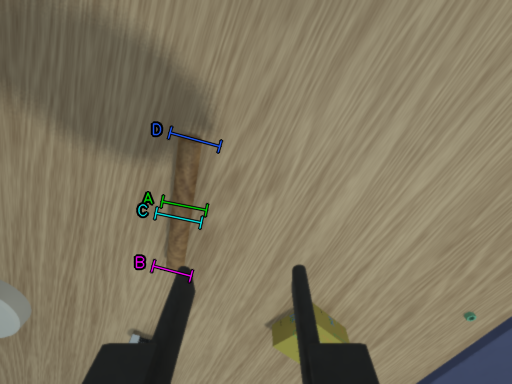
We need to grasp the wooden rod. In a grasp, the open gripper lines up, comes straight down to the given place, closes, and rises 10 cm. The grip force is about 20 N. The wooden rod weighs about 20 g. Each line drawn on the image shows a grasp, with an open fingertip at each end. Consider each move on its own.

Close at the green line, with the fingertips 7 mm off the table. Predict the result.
It's held firmly, and lifts cleanly.

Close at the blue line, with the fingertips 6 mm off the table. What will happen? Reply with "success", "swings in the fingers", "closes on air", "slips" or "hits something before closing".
success

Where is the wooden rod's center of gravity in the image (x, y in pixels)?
(181, 210)
